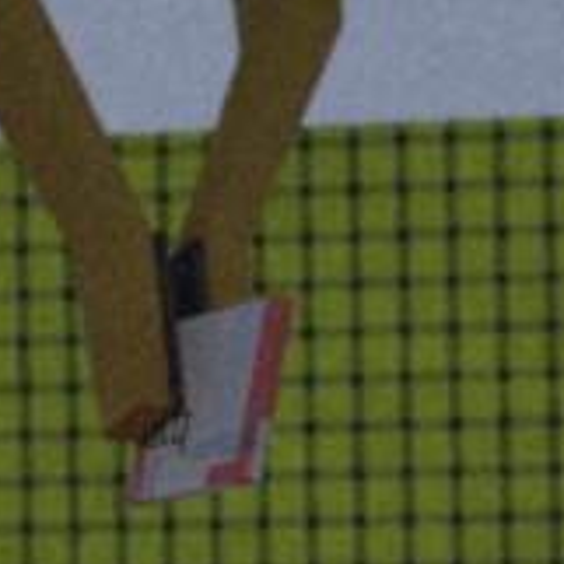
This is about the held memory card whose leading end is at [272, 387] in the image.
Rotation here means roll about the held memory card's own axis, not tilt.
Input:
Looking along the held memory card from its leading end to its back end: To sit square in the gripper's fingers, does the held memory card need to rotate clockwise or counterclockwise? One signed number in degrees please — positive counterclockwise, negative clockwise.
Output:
+8

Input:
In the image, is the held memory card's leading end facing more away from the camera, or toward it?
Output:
Toward
